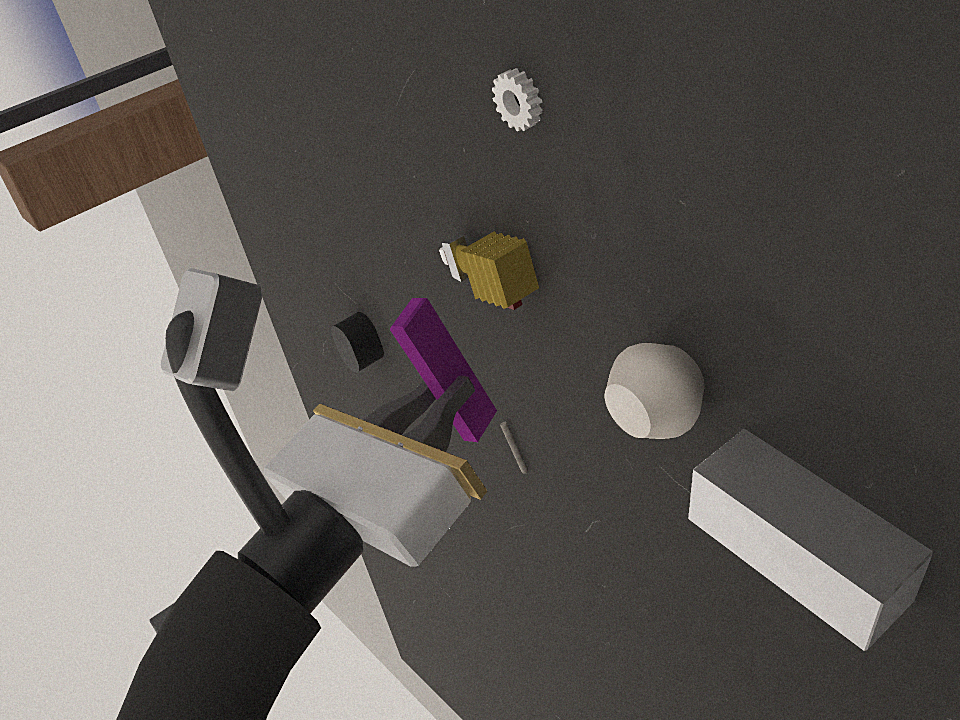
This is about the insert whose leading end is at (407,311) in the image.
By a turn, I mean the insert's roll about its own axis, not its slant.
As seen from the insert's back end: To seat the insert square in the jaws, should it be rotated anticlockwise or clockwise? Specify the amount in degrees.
Anticlockwise, 11 degrees

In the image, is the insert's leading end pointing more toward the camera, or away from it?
Toward
